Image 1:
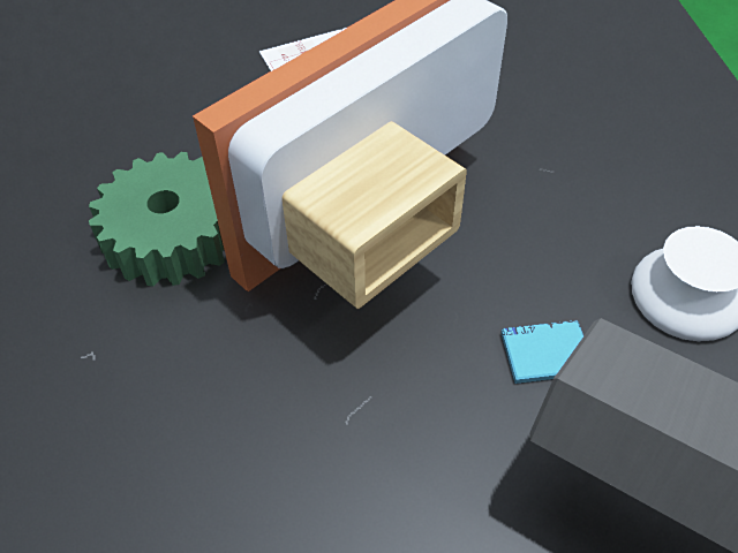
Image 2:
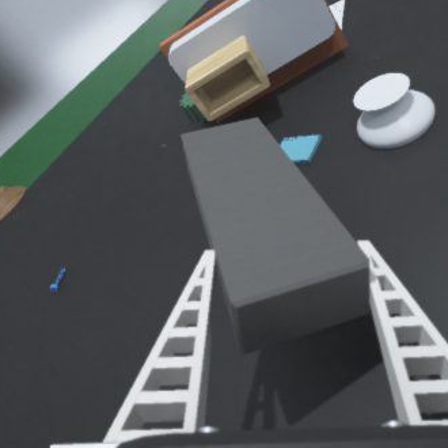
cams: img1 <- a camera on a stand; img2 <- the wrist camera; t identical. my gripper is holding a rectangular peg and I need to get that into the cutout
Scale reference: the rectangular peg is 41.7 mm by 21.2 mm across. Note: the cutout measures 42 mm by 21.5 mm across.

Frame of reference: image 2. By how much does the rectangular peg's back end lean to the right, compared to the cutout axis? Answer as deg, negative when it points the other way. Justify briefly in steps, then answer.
Leading end at (222, 142)
50 mm back along its center line: (245, 189)
If it were straight, that would be at (225, 202)
The difference has a component of 21.3 px to the right
At about 2.31 px/mm, that's 21.3 / 2.31 = 9.2 mm
Its back end leans asin(9.2 / 50) = 11° that way, so its leading end points to the left
Answer: 11

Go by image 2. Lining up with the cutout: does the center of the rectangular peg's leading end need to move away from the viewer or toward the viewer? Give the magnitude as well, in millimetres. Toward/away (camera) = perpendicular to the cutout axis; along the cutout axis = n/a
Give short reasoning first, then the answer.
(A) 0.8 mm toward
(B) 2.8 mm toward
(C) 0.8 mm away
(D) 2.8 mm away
Image 2: leading end at (222, 142), cutout at (227, 87)
Image 1: leading end at (563, 374), cutout at (411, 239)
Let g be the gap along the axis, d the offset away from image 2's camera, and s the offset to the right in image 2
s ≈ -5.6 mm
In image 2 it looks 29.2 mm out along the axis: 0.41 g + 0.91 d + 0.02 s = 29.2
In image 1 it looks 57.1 mm out along the axis: 0.9 g + 0.2 d + 0.39 s = 57.1
Solving: g = 65.2 mm, d = 2.8 mm
Answer: B

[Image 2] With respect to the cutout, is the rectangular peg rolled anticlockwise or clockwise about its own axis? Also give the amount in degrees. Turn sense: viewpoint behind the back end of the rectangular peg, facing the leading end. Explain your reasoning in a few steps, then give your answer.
Across its leading end, its midline runs from (186, 150) to (257, 134)
Matched to the cutout, that would run from (192, 163) to (251, 121)
So it's rolled about 26° clockwise
Answer: clockwise, 26 degrees

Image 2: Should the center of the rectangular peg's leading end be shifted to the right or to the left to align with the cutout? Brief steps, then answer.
Leading end at (222, 142), cutout at (227, 87)
Gap along the axis ≈ 65.1 mm
Pushed straight in, it lands at (219, 92)
Its miss has a component of 8.3 px to the left
Scale that way ≈ 1.49 px/mm
Offset = 8.3 / 1.49 = 5.6 mm
Answer: right

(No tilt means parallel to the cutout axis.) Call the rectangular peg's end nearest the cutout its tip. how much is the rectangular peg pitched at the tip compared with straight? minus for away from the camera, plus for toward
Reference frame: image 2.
-6°

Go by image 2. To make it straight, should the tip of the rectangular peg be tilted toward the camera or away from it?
The tip should be tilted 6° toward the camera.
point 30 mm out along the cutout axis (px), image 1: (482, 291)
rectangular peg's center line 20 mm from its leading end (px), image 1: (631, 408)
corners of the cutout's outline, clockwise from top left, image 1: (364, 252), (457, 182), (452, 227), (365, 295)
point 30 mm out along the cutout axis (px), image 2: (229, 107)
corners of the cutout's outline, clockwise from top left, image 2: (192, 91), (245, 58), (262, 83), (210, 114)
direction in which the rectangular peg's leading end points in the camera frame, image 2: [-0.26, -0.38, 0.89]
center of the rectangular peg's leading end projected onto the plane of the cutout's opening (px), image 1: (397, 249)

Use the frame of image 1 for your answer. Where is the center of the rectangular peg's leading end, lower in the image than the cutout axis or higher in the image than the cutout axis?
lower
